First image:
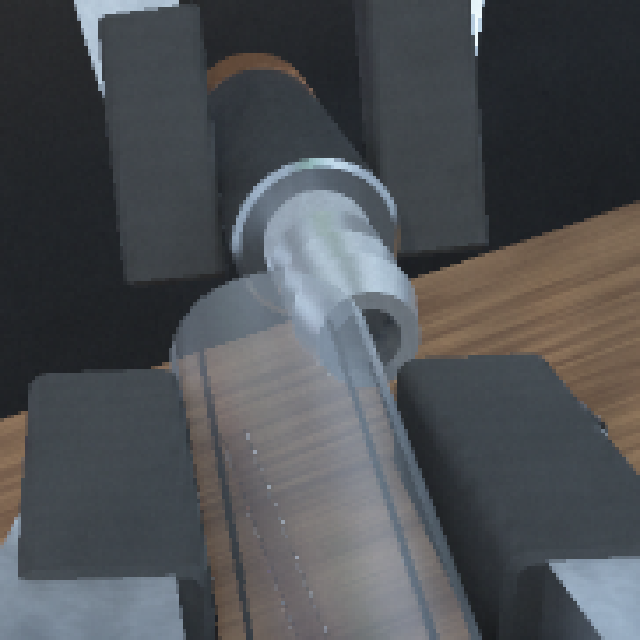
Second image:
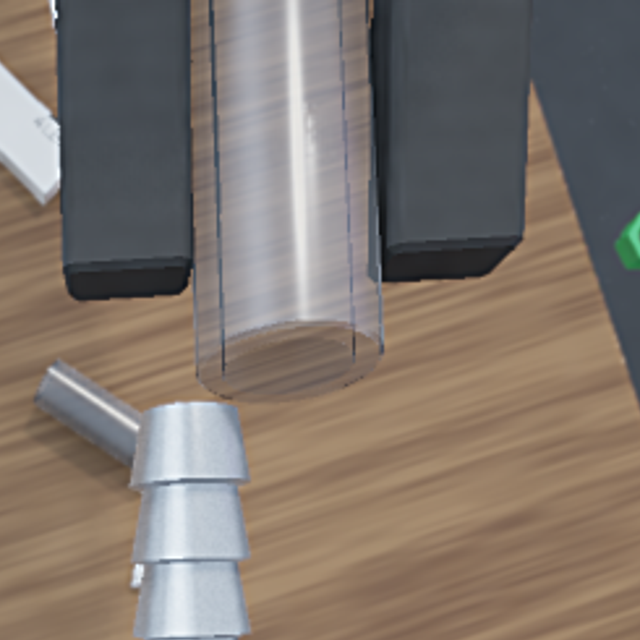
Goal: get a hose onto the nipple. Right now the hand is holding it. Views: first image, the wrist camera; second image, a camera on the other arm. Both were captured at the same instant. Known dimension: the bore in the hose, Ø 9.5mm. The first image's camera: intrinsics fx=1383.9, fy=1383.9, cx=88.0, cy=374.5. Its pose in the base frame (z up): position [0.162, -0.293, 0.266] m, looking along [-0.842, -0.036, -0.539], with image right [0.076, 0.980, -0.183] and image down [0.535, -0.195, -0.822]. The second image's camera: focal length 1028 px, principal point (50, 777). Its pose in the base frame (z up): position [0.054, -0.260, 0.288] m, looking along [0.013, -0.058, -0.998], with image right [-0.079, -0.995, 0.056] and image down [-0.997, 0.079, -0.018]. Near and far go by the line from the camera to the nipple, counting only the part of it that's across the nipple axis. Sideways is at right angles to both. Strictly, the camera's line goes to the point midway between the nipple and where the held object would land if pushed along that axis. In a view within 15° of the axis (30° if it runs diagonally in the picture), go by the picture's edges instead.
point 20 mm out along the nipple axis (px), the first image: (438, 471)
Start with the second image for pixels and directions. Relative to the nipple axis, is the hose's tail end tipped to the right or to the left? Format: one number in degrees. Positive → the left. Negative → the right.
1.9
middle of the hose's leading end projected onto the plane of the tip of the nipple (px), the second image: (288, 406)
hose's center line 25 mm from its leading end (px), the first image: (335, 618)
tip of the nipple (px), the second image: (189, 412)
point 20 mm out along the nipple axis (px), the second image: (186, 120)
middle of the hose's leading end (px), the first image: (269, 355)
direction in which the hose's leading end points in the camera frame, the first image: [-0.03, -0.56, 0.83]
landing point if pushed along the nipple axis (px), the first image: (264, 340)
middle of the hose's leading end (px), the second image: (288, 368)
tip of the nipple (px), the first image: (368, 340)
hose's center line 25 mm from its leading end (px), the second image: (275, 37)
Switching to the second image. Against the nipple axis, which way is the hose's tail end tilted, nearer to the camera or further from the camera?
further
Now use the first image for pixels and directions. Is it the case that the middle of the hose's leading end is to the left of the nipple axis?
yes
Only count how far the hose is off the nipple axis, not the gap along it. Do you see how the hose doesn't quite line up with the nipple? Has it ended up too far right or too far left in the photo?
It's ended up too far left.
